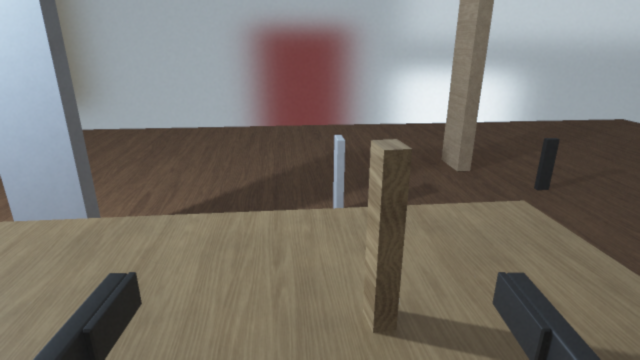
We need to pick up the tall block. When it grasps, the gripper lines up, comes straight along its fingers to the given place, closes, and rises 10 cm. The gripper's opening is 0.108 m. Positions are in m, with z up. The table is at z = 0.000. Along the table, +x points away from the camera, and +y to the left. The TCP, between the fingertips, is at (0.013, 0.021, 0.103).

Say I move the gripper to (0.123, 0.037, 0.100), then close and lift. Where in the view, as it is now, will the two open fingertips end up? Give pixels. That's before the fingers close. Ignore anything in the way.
(197, 176) and (385, 176)

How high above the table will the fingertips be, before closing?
0.100 m

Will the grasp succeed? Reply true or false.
false
